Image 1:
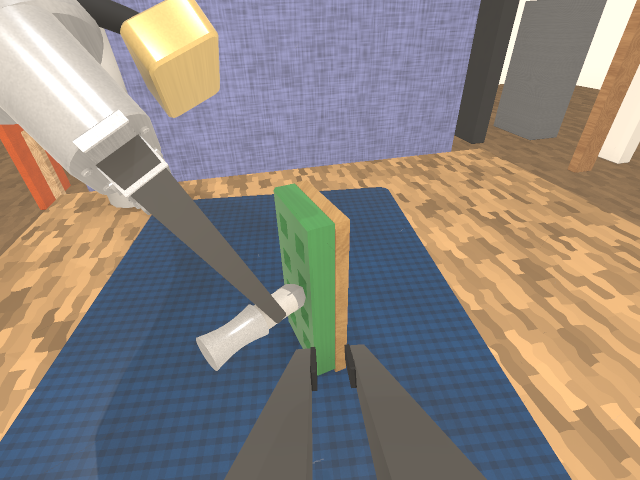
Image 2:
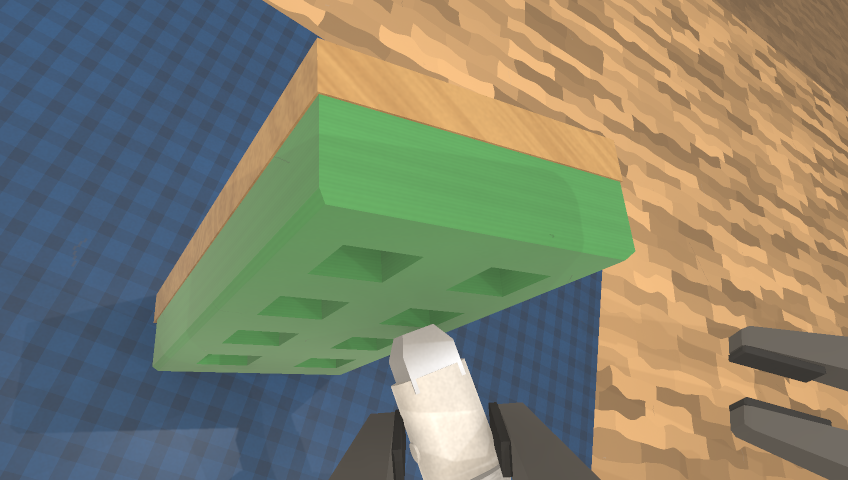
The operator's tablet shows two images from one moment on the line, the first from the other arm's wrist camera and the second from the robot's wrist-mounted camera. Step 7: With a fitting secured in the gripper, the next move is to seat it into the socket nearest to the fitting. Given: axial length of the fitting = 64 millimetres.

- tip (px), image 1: (300, 290)
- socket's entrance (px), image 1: (302, 284)
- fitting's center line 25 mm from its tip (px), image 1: (268, 312)
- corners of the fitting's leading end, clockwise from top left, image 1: (295, 284), (302, 287), (305, 297), (298, 294)
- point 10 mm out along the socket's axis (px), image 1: (287, 288)
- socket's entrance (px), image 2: (420, 318)
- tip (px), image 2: (413, 331)
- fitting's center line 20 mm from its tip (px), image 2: (444, 417)
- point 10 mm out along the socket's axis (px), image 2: (424, 364)
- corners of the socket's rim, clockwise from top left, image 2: (378, 324), (410, 308), (464, 313), (430, 327)
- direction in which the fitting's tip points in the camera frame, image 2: [-0.34, -0.93, 0.15]
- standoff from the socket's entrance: 2 mm
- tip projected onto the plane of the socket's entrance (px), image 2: (412, 323)
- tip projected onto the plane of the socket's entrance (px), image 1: (303, 289)
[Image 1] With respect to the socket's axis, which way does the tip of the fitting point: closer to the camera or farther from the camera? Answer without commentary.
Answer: farther
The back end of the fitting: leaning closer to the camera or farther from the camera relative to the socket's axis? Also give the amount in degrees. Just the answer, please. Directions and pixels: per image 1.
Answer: 14 degrees closer
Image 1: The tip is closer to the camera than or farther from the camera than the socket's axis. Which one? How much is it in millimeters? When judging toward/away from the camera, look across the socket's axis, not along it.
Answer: 3 mm farther
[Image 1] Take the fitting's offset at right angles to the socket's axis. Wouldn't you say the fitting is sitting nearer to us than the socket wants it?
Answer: No
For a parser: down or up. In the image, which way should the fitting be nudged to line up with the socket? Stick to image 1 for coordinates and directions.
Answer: up
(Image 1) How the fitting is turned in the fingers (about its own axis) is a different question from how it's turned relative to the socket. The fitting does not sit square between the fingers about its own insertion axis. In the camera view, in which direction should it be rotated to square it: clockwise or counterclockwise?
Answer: Counterclockwise
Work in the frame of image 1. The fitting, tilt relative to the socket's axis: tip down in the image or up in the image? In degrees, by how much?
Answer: 14 degrees up
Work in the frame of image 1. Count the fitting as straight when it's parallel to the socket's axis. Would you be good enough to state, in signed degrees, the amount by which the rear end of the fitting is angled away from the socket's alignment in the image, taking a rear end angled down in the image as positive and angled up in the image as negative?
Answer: +14°
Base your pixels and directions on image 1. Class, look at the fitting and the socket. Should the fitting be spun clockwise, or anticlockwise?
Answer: clockwise
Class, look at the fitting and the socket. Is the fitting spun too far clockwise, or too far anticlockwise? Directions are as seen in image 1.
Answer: anticlockwise
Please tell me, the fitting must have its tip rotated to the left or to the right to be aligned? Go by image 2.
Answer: To the right.
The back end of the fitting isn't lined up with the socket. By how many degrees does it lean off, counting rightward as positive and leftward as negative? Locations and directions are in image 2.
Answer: +16°
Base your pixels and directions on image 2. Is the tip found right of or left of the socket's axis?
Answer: left
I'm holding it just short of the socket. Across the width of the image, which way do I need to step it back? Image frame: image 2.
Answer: To the right.
